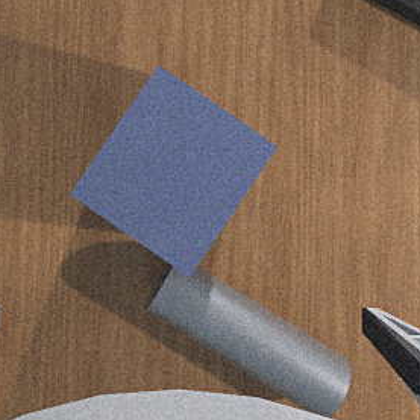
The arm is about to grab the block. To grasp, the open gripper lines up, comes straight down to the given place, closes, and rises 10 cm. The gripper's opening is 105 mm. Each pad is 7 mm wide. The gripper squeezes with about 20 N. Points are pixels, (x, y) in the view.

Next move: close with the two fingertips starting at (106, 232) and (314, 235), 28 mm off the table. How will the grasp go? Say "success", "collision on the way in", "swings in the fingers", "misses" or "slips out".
slips out
